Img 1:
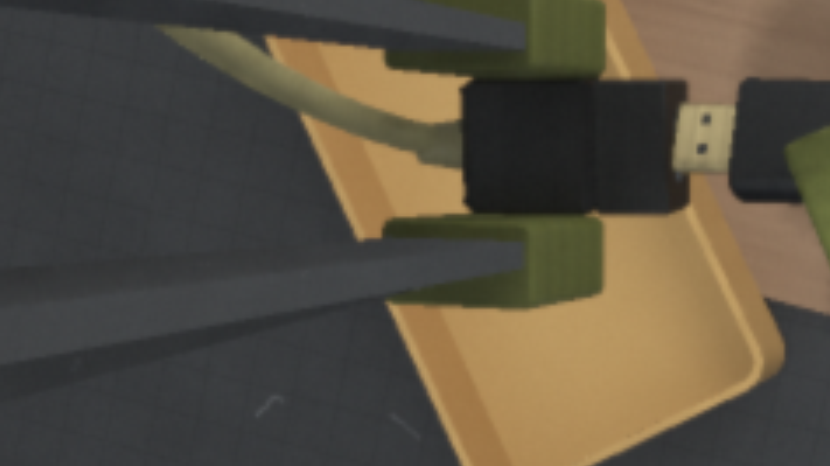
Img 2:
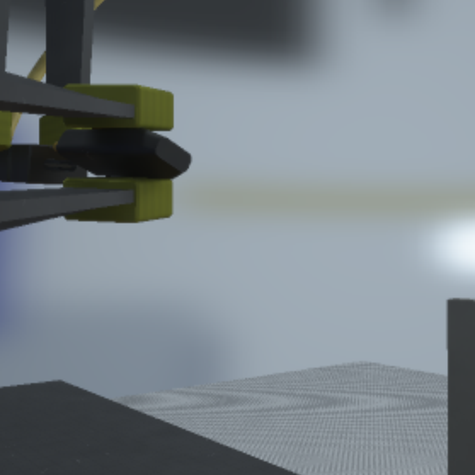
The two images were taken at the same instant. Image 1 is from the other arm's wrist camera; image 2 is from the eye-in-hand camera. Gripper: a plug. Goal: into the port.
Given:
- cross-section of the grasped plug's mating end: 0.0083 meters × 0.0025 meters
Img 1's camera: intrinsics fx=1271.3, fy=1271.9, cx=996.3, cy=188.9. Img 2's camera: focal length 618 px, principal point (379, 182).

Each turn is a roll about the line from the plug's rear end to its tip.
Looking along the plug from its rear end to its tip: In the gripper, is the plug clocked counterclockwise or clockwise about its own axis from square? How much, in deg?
28.9° clockwise
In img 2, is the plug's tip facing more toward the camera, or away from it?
away
